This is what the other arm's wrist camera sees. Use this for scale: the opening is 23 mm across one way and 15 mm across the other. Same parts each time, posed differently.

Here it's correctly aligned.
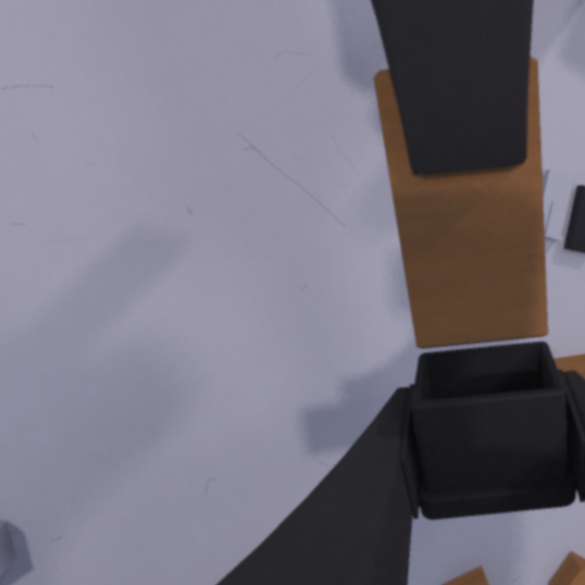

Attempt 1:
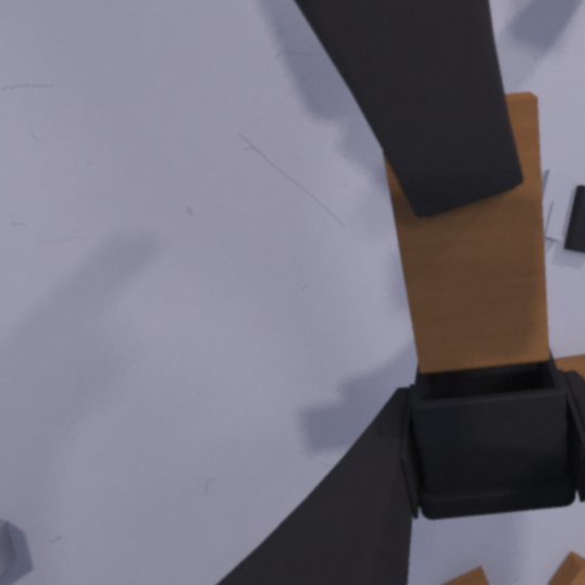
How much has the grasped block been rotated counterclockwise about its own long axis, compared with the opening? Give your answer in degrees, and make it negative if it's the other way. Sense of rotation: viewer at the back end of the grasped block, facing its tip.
0
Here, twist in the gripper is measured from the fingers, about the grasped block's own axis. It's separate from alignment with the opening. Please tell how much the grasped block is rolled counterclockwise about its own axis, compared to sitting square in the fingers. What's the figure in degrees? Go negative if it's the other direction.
0
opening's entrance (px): (485, 370)
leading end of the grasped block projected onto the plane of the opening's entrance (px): (485, 371)
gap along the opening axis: 4.5 mm

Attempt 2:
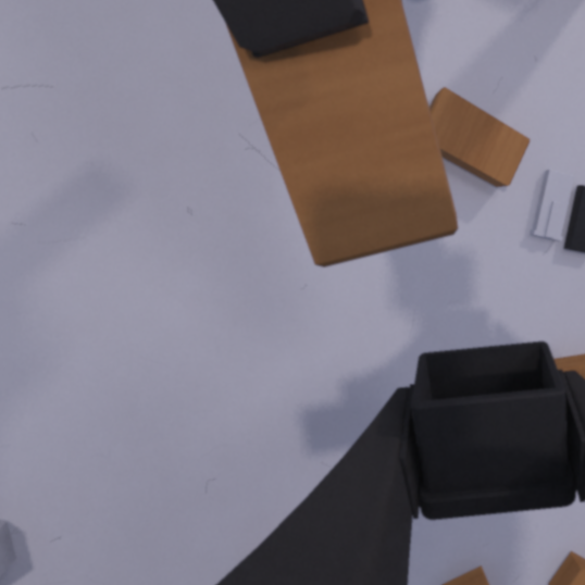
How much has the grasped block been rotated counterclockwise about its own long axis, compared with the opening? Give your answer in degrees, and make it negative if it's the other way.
2
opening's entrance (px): (485, 370)
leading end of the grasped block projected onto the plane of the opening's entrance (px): (416, 381)
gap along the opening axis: 26.1 mm

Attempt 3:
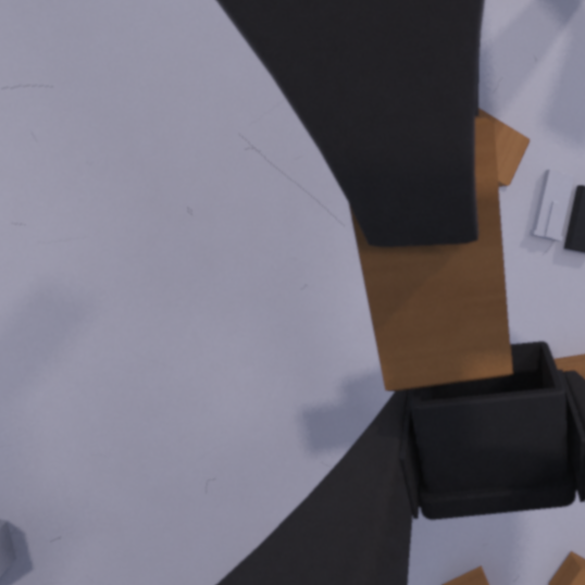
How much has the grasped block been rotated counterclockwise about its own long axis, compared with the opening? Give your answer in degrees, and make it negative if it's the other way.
4
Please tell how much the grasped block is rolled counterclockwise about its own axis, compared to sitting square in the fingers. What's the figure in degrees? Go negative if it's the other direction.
9
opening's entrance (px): (485, 370)
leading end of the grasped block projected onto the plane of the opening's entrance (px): (449, 373)
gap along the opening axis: 1.7 mm

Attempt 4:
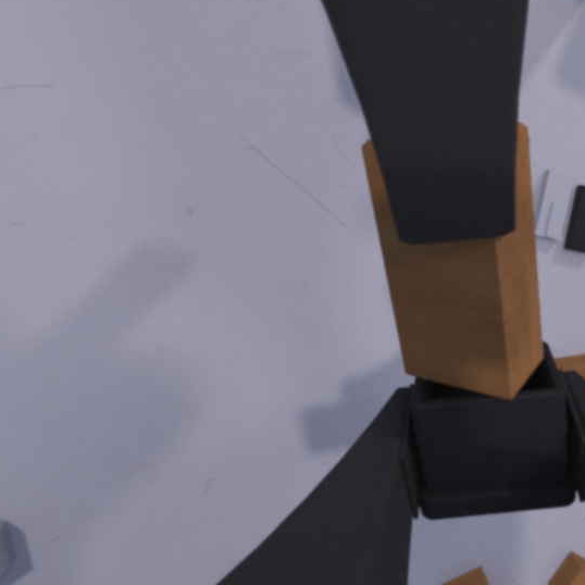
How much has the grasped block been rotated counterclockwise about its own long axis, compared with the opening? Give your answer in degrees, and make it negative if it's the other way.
-32
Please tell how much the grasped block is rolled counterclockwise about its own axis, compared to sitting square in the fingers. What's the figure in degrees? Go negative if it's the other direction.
-32
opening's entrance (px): (485, 370)
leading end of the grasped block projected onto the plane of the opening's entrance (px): (475, 371)
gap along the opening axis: 0.4 mm

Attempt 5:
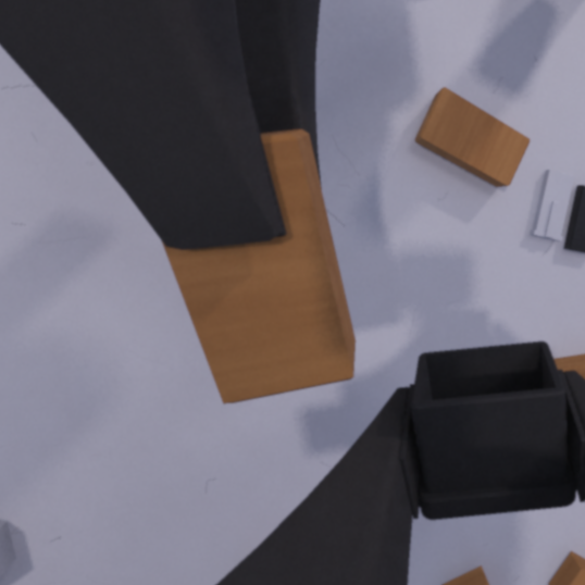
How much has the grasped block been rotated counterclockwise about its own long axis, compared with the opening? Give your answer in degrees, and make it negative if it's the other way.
10
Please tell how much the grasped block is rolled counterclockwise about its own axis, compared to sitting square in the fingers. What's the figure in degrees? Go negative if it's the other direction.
10
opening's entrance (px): (485, 370)
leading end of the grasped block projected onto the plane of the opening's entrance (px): (299, 383)
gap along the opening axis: 2.2 mm

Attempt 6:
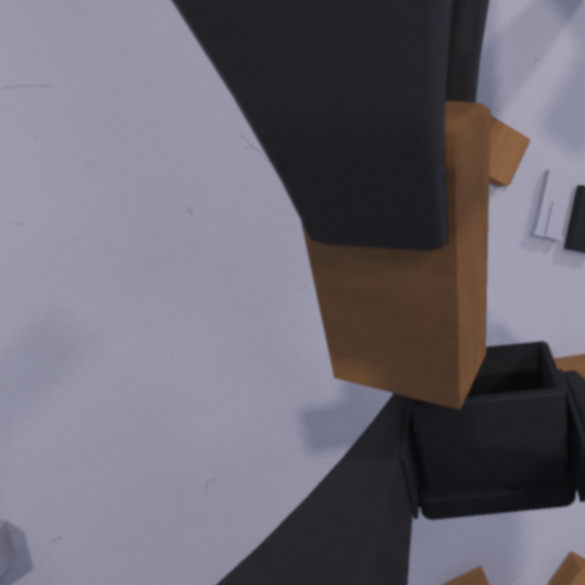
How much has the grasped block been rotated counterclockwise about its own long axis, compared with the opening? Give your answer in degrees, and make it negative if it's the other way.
-20
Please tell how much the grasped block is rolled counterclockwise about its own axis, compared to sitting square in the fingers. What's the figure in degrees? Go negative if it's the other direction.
-11
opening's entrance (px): (485, 370)
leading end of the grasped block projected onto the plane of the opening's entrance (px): (417, 394)
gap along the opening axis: 5.1 mm

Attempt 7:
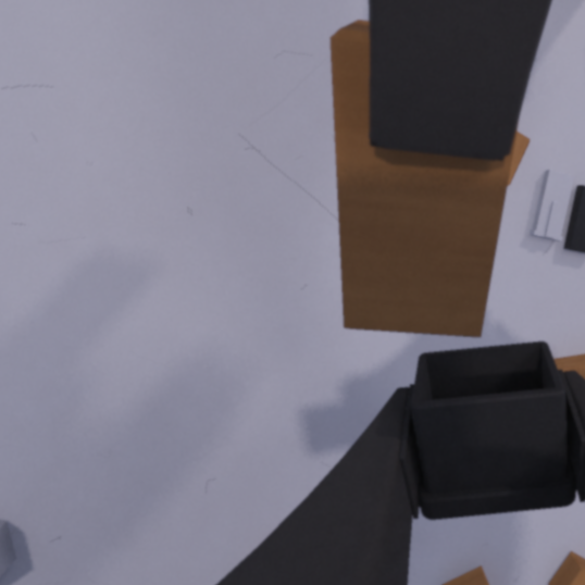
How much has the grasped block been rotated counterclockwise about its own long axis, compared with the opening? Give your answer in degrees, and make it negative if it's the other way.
1
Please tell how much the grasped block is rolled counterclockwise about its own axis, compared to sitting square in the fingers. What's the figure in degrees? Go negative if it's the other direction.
-6
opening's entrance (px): (485, 370)
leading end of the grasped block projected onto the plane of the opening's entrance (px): (426, 378)
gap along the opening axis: 13.6 mm
